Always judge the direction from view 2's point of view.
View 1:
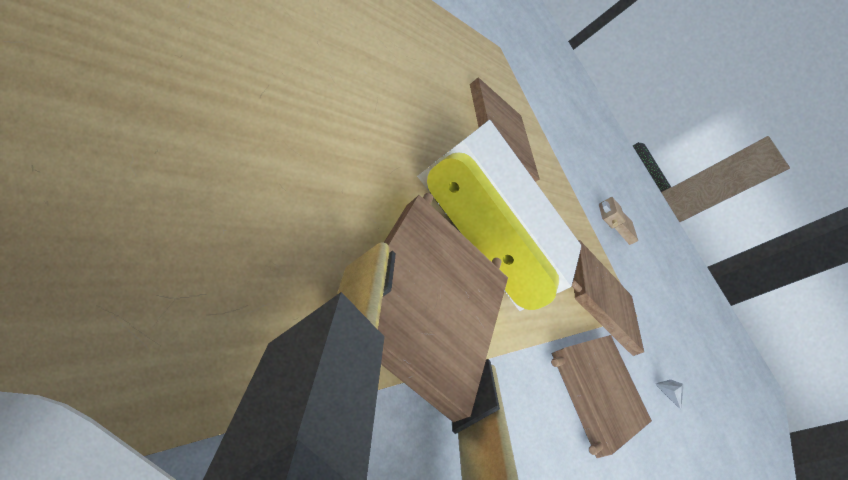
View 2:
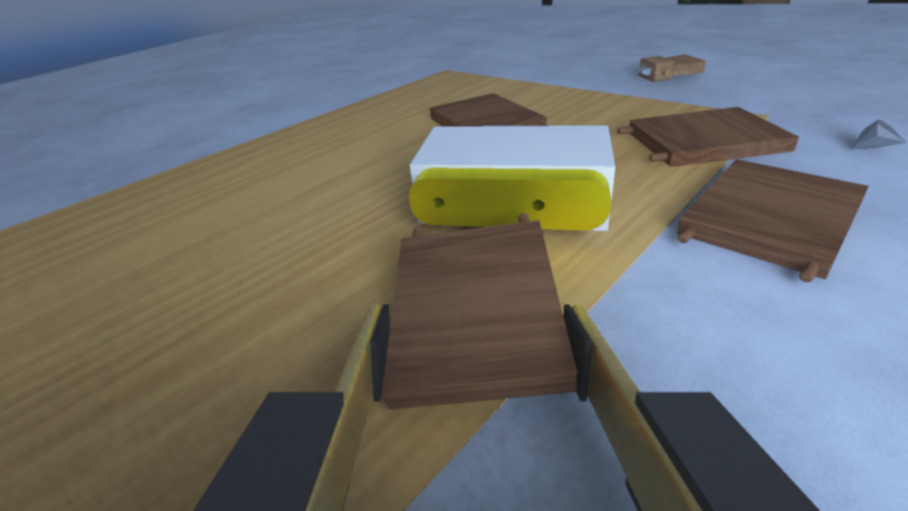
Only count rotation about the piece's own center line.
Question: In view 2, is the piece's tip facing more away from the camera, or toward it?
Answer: Away

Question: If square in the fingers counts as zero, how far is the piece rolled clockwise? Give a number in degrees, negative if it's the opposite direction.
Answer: -9

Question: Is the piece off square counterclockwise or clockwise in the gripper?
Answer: Counterclockwise
